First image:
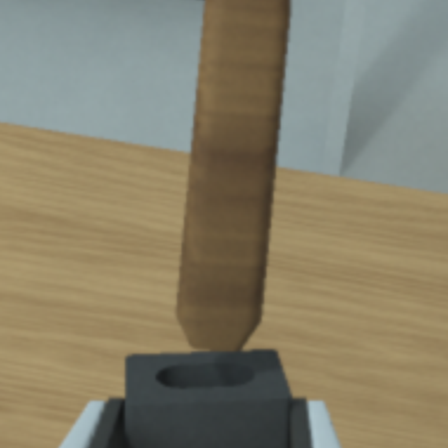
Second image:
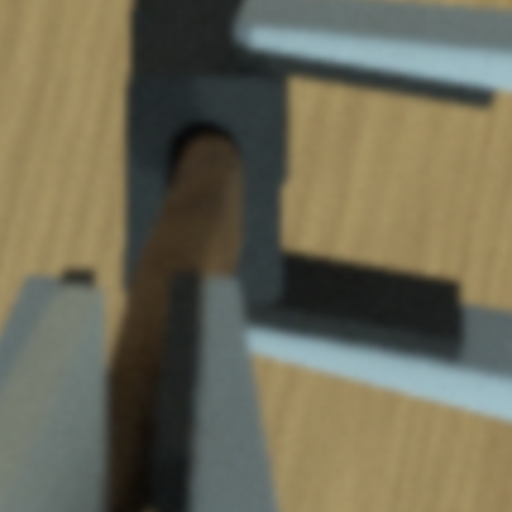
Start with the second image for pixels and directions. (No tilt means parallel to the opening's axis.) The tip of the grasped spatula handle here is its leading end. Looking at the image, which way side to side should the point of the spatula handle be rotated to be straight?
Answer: Left

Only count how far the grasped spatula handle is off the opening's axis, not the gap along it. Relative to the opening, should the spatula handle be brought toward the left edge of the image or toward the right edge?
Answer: It should be brought toward the left edge.

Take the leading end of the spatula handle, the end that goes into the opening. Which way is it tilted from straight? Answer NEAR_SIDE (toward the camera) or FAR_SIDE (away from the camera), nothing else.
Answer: FAR_SIDE

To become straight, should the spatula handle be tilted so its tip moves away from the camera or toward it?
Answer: It should be tilted so its tip moves toward the camera.

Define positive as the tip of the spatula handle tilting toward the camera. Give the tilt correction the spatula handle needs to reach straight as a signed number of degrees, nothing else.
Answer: 5

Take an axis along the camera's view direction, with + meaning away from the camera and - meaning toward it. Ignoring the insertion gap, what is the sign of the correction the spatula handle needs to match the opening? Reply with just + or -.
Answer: +

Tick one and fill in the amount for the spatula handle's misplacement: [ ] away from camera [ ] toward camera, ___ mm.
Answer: Toward camera, 1.3 mm
